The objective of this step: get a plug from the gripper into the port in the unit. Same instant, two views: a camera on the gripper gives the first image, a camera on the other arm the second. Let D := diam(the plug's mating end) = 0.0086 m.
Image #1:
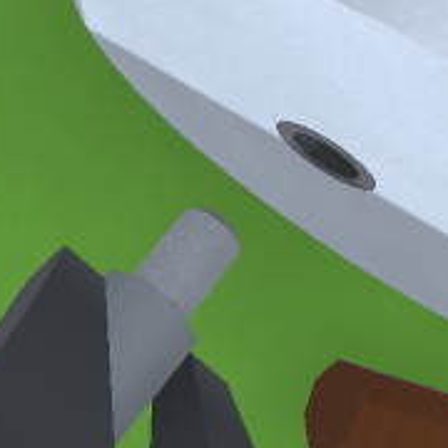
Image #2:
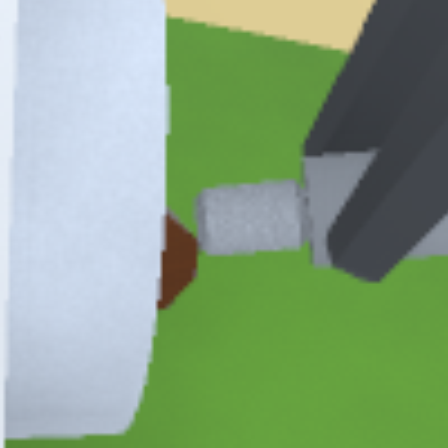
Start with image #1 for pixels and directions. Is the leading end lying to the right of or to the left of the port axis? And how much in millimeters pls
Left, 5.9 mm
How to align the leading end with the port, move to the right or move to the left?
Right
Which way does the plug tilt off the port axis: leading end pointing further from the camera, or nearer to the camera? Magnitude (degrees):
Further, 12.7°
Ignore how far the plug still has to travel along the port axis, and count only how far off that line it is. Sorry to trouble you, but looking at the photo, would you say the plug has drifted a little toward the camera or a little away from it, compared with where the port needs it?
away
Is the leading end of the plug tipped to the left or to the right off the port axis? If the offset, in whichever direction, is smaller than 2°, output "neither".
Right
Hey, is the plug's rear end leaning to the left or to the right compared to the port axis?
Left
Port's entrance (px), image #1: (325, 155)
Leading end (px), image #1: (218, 224)
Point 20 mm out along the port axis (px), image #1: (228, 297)
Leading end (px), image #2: (196, 223)
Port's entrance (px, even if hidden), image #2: (109, 128)
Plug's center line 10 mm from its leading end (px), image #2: (276, 215)
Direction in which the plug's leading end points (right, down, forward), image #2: [-0.99, 0.10, 0.08]
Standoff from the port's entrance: 11.7 mm
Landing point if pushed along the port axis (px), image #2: (104, 225)
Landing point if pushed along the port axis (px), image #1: (270, 149)
